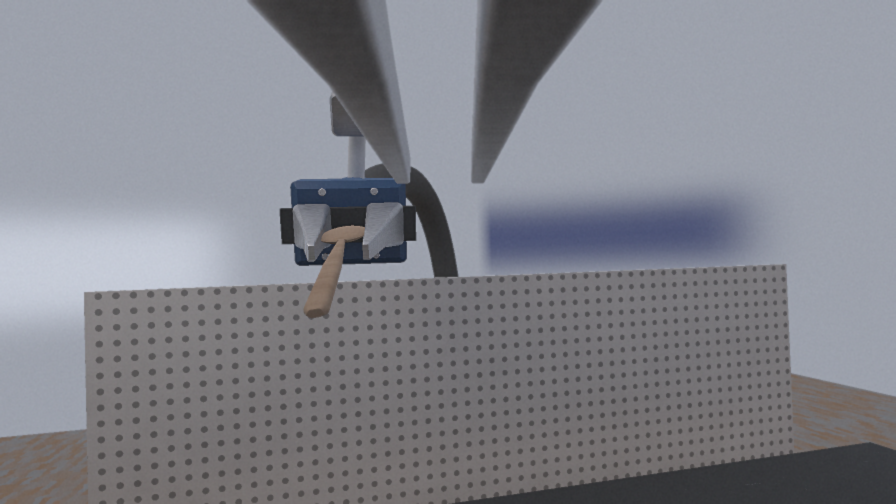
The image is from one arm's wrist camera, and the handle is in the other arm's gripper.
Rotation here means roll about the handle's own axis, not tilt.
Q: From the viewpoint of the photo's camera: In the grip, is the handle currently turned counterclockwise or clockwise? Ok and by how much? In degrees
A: counterclockwise, 6°
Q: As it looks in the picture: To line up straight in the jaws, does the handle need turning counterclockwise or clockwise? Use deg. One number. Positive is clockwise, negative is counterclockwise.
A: 6
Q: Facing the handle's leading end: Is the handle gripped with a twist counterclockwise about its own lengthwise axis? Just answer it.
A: yes
